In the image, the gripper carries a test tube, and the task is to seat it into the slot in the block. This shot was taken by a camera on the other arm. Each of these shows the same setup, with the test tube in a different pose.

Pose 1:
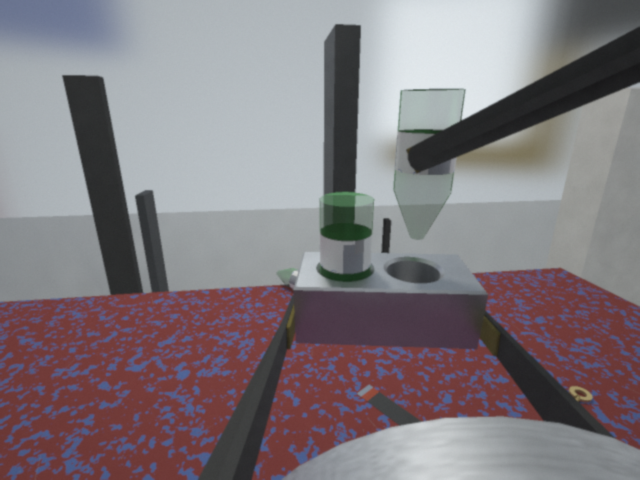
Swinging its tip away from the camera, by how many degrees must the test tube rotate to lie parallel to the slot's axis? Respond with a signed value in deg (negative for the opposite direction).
0

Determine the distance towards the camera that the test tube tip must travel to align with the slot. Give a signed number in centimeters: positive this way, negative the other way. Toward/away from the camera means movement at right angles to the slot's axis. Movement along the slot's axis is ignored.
0.00

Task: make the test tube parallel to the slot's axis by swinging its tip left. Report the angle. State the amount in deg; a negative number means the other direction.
0

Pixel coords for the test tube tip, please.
x=416, y=237

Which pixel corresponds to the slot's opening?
x=413, y=269

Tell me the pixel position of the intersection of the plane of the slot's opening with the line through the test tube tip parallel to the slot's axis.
x=413, y=269

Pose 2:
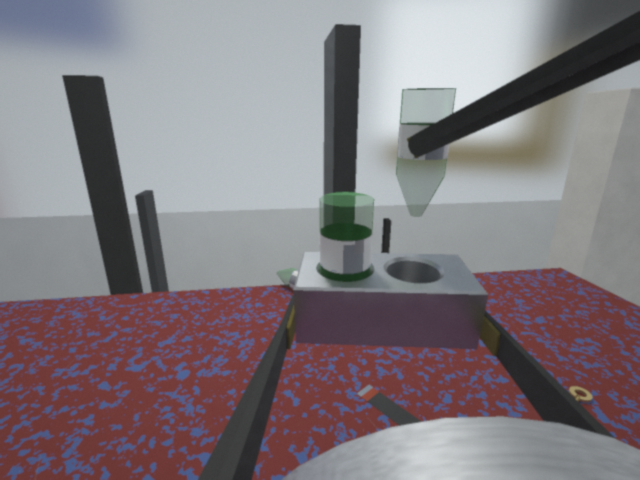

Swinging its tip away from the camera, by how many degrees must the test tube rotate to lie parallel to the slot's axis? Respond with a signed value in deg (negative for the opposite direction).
0

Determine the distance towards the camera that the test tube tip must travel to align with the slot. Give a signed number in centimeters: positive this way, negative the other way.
2.90

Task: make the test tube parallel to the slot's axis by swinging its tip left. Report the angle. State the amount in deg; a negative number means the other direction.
0

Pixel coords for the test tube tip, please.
x=415, y=215

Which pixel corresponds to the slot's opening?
x=413, y=269

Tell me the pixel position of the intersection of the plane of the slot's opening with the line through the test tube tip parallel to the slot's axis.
x=412, y=245

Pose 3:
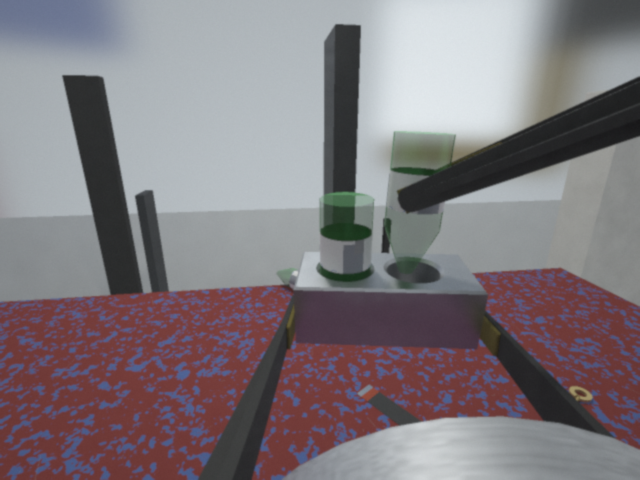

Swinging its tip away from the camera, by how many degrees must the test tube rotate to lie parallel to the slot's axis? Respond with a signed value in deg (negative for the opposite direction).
3

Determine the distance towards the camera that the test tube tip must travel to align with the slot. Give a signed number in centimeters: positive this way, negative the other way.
-0.40

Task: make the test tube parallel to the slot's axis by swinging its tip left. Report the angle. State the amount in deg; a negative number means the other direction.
-2

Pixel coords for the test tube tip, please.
x=405, y=271

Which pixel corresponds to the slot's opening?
x=413, y=269

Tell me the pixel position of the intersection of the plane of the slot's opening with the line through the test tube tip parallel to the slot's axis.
x=405, y=272

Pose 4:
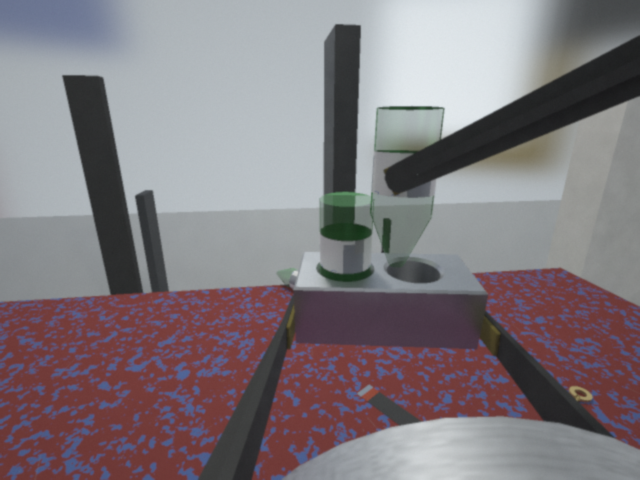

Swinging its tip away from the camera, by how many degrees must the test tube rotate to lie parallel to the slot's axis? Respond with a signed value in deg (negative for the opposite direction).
5

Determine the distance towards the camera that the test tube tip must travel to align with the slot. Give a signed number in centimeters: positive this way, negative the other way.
-1.77

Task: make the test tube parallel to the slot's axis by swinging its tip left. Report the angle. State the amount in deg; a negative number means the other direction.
0

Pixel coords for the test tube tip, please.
x=395, y=264

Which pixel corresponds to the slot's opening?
x=413, y=269

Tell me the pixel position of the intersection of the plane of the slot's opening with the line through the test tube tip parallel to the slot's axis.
x=394, y=285

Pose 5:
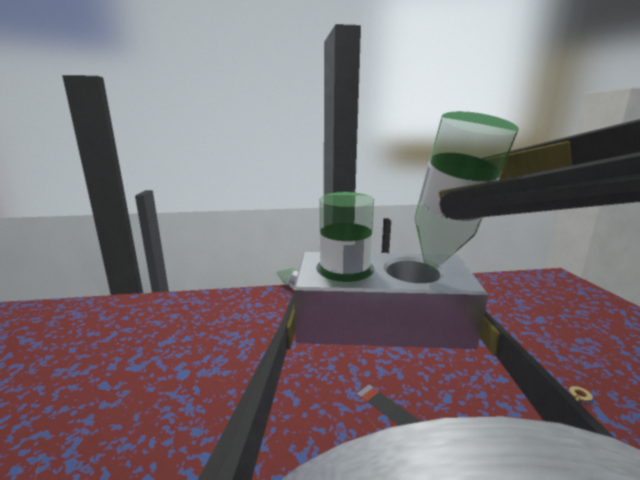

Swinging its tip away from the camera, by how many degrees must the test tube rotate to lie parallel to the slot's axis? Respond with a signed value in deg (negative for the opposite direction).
-12

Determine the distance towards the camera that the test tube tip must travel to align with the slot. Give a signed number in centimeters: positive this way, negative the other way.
-0.87

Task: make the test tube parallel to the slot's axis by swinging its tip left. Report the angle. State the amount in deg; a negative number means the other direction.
-8

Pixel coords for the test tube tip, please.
x=431, y=264

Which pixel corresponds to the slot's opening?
x=413, y=269

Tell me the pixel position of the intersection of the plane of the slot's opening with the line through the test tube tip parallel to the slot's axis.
x=429, y=280

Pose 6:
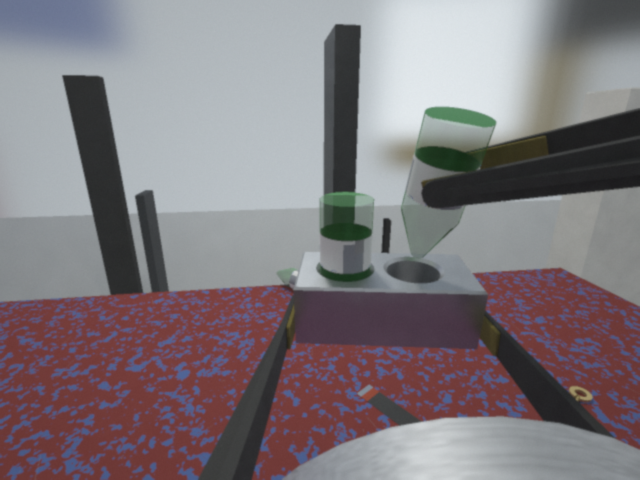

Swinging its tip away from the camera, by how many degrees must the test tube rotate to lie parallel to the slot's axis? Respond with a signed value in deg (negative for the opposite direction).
-12

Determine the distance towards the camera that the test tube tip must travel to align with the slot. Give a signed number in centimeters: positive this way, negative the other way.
-0.28

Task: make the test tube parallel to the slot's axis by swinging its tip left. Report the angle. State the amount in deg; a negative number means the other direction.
-8

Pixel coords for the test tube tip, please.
x=417, y=254

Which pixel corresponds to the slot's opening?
x=413, y=269

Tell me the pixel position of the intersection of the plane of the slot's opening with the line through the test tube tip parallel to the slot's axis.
x=415, y=272

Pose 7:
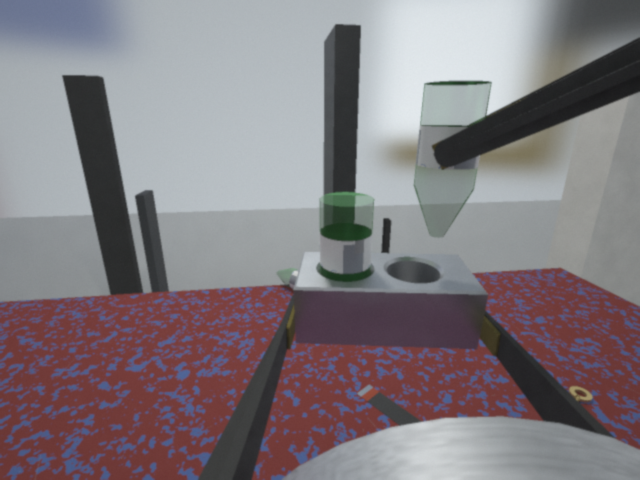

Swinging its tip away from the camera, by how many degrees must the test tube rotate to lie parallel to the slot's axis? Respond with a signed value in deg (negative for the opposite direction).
2

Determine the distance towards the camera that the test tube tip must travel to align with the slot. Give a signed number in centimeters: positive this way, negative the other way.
-0.06

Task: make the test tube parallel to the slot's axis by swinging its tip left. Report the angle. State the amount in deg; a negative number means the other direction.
0

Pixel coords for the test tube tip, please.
x=436, y=235

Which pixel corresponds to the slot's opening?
x=413, y=269

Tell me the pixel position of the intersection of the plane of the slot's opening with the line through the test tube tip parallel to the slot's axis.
x=431, y=272
